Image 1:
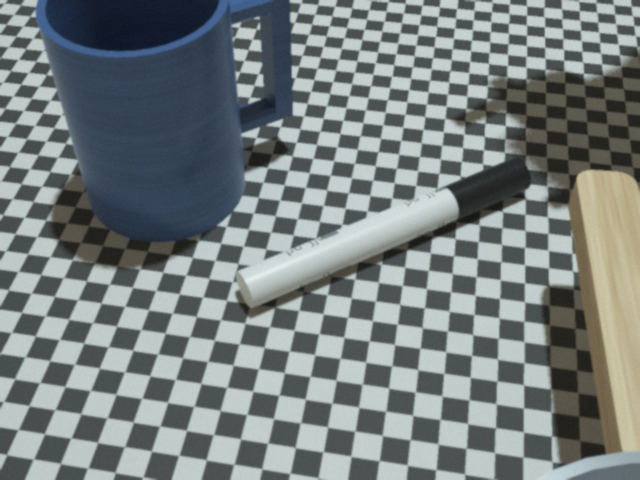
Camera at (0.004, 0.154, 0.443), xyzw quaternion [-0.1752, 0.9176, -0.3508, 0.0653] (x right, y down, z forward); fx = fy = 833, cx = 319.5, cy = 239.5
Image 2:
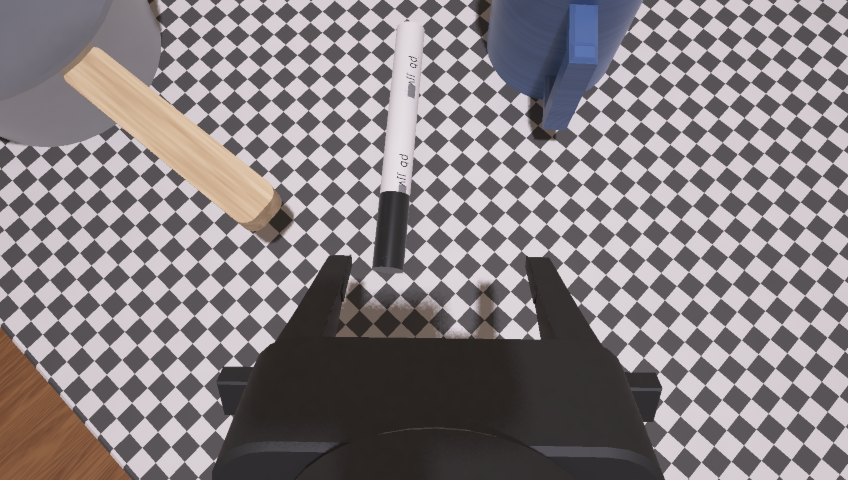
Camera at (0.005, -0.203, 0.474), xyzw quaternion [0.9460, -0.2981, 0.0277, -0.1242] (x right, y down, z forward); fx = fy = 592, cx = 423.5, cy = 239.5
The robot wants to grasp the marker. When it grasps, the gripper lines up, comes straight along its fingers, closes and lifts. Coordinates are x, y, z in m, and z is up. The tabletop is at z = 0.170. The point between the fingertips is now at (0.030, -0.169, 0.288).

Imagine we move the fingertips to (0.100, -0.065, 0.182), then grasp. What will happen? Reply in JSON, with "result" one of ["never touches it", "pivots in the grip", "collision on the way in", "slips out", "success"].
{"result": "success"}

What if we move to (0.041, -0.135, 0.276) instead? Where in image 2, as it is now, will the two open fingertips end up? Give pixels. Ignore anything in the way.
(332, 173) and (488, 174)

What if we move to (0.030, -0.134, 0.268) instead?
(307, 194) and (459, 195)
